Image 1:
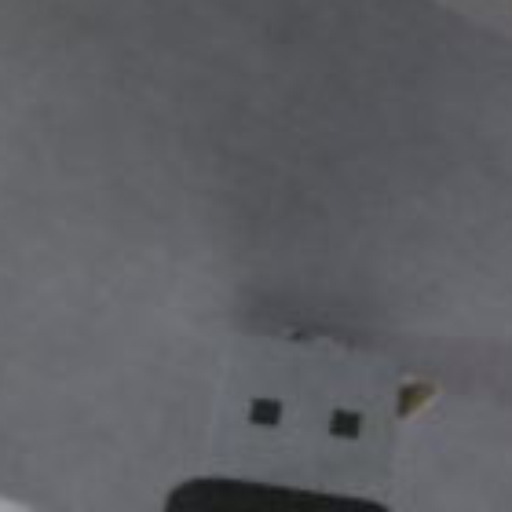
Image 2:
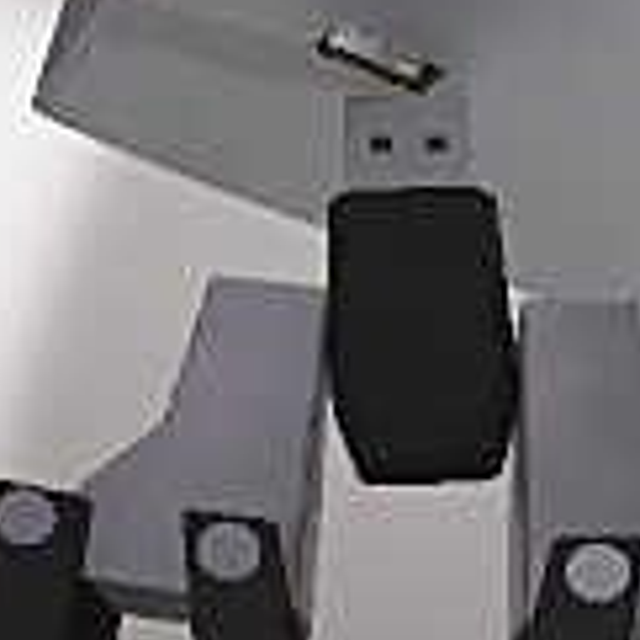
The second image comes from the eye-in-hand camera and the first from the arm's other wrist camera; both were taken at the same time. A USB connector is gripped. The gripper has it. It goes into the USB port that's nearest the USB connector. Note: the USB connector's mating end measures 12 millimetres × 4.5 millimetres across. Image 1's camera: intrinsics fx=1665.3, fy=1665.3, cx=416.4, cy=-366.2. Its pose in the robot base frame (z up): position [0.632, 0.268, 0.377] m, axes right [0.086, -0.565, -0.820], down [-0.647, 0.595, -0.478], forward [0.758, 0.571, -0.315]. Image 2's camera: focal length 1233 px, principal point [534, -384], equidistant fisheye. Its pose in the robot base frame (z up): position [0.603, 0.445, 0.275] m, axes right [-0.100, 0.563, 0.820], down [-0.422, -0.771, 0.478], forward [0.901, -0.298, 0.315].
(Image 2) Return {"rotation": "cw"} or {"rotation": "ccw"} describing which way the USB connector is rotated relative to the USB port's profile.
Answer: {"rotation": "ccw"}
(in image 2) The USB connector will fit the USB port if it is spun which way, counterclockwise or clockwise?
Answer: clockwise
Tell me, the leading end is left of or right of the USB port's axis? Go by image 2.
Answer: right
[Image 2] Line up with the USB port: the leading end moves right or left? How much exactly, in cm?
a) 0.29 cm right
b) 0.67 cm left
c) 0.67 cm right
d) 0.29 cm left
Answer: d
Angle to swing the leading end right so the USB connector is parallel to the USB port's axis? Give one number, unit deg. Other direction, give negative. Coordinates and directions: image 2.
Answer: 6
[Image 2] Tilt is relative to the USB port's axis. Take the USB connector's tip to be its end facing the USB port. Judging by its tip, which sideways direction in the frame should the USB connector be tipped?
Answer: Right
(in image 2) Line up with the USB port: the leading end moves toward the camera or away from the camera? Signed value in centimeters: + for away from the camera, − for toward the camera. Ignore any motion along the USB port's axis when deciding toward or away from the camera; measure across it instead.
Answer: -0.46
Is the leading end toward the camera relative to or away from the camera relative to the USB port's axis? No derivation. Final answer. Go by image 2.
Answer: away
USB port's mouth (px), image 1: [351, 375]
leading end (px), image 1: [316, 361]
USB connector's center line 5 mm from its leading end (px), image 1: [305, 428]
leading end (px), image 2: [405, 107]
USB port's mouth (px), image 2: [379, 60]
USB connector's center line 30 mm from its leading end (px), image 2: [424, 393]
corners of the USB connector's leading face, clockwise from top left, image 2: [342, 95], [467, 93], [465, 118], [343, 121]
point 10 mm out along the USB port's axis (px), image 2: [370, 147]
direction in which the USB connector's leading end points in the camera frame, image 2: [-0.12, -0.55, 0.83]
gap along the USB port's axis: 0.21 cm
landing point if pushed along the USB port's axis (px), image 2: [406, 90]
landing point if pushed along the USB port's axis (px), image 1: [318, 333]
